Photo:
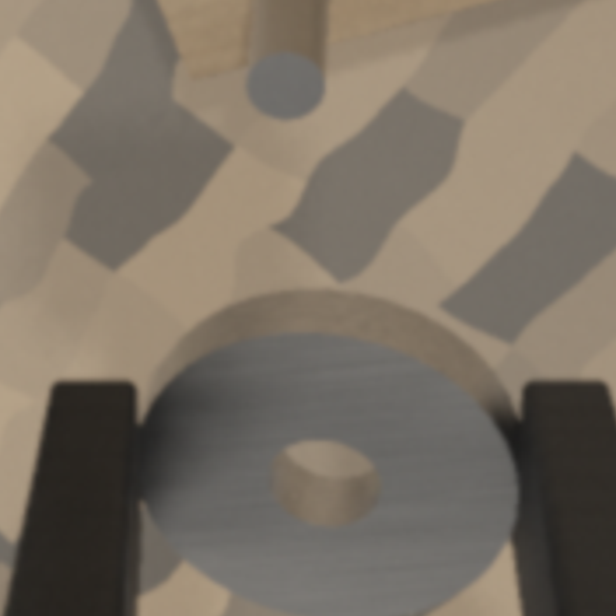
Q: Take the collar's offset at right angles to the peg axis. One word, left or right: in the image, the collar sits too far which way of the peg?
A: right

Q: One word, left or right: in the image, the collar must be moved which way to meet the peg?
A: left

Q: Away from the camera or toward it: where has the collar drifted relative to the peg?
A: Away from it

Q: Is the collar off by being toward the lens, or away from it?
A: Away from the lens, 1.8 mm.

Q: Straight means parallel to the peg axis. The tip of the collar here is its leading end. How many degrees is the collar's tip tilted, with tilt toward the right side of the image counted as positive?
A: 6°

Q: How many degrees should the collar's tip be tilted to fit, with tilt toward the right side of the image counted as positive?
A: -6°
